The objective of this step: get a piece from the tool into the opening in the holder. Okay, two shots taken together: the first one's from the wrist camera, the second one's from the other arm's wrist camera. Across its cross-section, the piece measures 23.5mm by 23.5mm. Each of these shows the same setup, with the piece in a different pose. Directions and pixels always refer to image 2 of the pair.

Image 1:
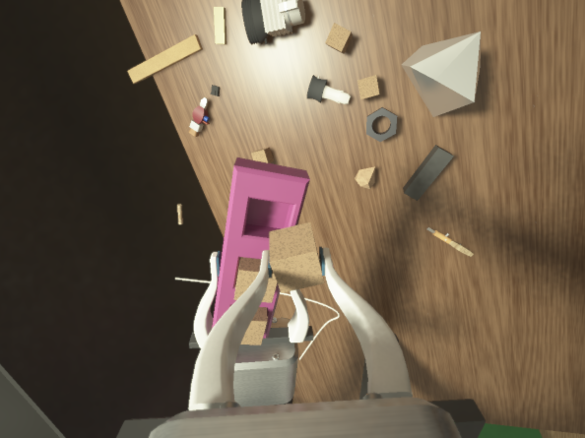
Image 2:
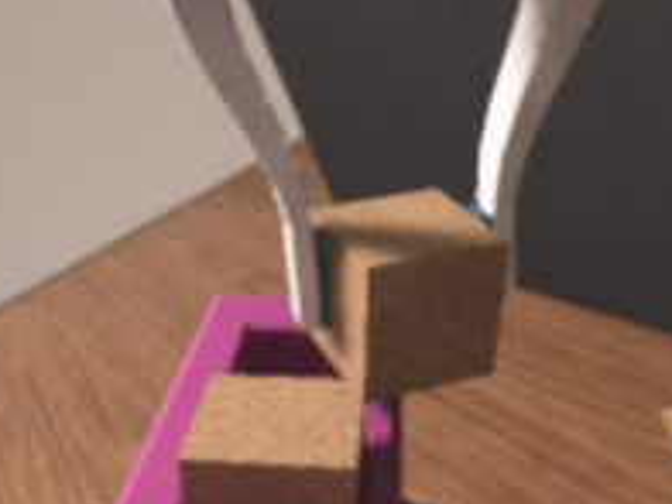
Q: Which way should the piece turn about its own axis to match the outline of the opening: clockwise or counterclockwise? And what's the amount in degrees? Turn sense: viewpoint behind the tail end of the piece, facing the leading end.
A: clockwise, 26 deg
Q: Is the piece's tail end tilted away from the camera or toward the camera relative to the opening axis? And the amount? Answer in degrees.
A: toward, 5 deg
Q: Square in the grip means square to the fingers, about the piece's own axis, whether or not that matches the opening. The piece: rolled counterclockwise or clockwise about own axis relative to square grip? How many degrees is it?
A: counterclockwise, 11 deg
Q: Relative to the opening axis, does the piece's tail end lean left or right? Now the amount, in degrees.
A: 0 deg
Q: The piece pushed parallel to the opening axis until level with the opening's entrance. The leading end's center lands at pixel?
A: (397, 378)

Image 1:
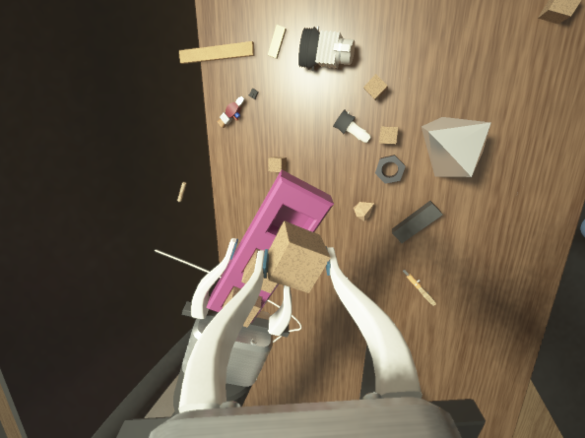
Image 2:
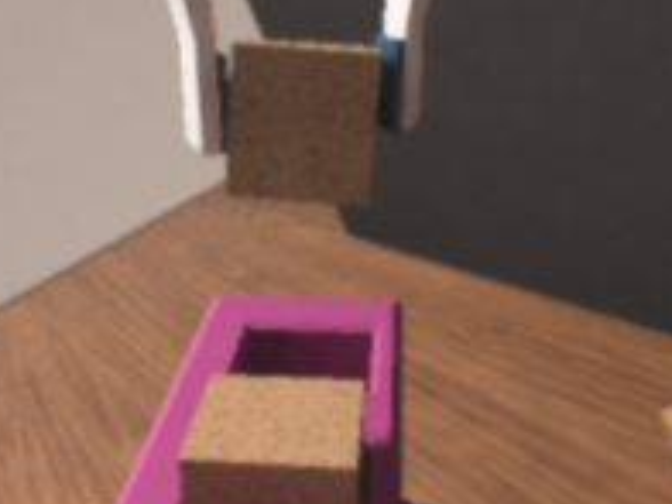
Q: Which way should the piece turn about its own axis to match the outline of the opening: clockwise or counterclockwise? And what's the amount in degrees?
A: clockwise, 2 deg
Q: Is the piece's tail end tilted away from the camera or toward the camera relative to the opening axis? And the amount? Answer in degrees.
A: away, 6 deg
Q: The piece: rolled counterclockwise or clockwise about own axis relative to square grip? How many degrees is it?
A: clockwise, 29 deg
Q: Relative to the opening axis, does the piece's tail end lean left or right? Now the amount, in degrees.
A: right, 5 deg
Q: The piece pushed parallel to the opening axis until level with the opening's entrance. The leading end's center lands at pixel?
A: (302, 339)

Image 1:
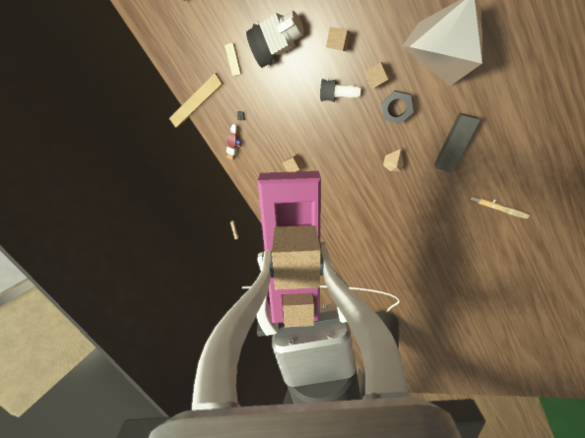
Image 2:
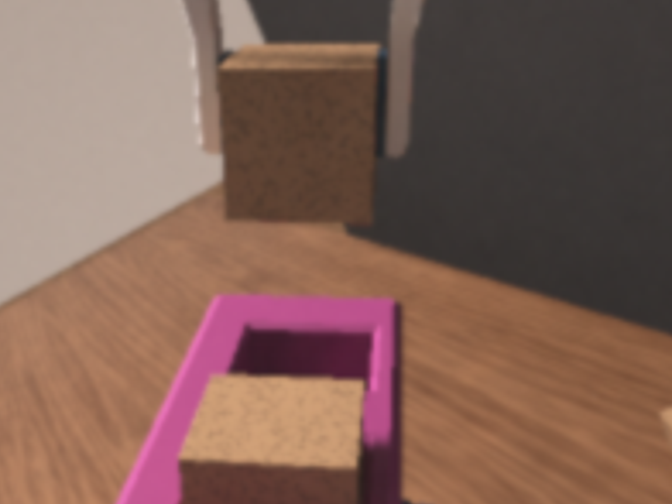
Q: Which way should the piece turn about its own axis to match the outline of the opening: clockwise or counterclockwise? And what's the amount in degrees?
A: 0 deg
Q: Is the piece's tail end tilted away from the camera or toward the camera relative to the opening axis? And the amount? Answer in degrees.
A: 0 deg
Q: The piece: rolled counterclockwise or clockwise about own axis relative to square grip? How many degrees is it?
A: 0 deg
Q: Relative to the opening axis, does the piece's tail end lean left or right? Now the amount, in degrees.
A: 0 deg
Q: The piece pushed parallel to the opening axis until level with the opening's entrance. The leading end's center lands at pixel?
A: (306, 352)

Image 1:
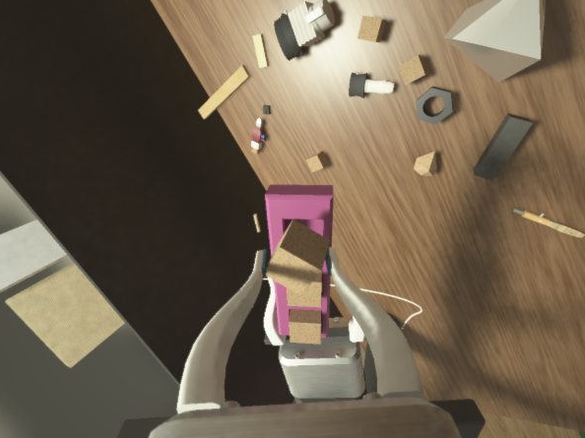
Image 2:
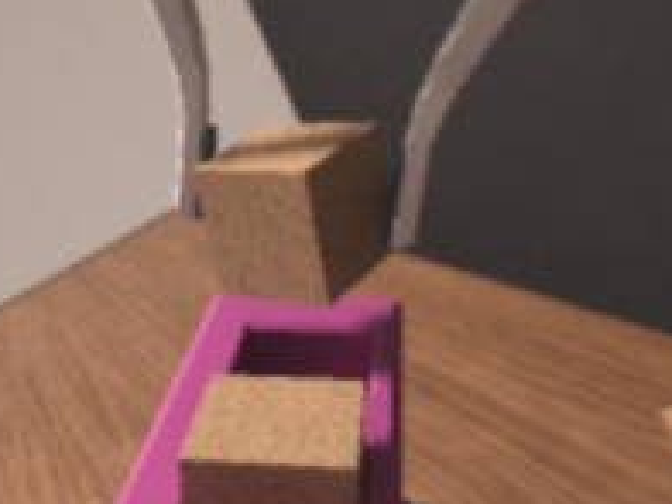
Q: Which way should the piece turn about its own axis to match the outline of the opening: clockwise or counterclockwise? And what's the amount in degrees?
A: counterclockwise, 28 deg
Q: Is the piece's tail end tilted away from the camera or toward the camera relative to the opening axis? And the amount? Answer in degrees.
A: toward, 2 deg
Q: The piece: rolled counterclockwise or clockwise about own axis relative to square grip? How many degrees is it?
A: clockwise, 28 deg
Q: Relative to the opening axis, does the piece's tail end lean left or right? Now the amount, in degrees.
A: left, 10 deg
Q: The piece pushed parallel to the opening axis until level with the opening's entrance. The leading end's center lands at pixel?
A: (310, 339)
